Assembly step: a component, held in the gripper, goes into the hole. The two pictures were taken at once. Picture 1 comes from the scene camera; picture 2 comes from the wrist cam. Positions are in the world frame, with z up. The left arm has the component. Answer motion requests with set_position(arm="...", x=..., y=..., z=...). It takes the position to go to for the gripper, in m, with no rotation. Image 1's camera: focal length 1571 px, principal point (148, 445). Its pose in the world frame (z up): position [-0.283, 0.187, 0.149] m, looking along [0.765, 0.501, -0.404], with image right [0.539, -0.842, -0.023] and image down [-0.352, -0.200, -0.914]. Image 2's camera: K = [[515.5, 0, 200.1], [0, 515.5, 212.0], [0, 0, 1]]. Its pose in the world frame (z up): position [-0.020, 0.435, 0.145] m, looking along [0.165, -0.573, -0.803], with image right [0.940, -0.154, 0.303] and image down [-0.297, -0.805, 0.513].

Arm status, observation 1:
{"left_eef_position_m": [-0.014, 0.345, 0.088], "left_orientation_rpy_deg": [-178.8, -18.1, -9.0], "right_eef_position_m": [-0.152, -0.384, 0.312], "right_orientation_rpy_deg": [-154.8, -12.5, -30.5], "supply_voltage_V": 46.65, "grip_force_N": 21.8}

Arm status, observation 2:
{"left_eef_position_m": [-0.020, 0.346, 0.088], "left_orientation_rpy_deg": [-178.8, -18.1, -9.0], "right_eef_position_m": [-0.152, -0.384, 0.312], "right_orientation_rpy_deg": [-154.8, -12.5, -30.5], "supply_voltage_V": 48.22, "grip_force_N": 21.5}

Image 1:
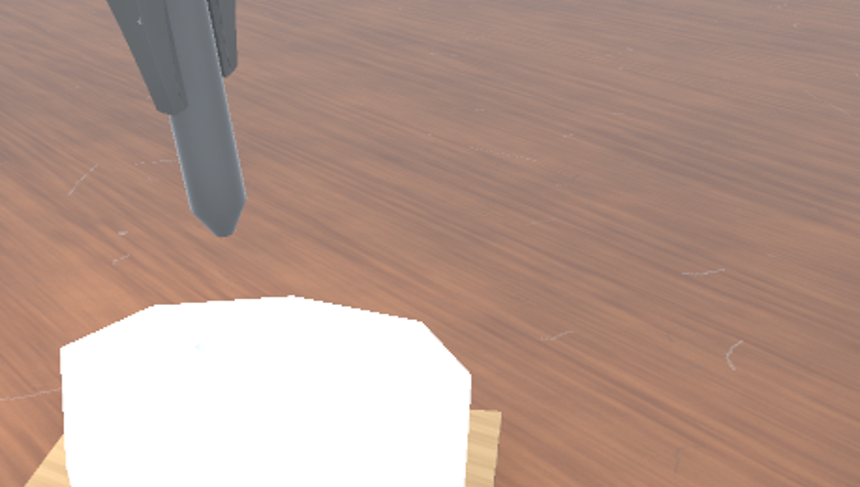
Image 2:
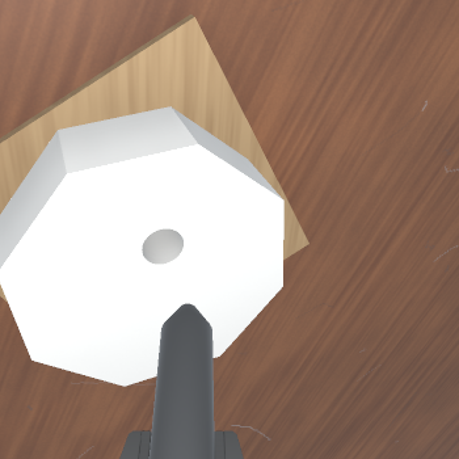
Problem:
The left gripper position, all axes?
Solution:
[-0.020, 0.346, 0.088]

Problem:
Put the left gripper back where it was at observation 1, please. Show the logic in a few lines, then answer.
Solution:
Now at [-0.020, 0.346, 0.088]
Move by [0.006, -0.001, 0.000]
x: -0.020 + 0.006 = -0.014
y: 0.346 - 0.001 = 0.345
z: 0.088 + 0.000 = 0.088
Answer: set_position(arm="left", x=-0.014, y=0.345, z=0.088)

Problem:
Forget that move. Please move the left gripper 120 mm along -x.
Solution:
set_position(arm="left", x=-0.140, y=0.346, z=0.088)
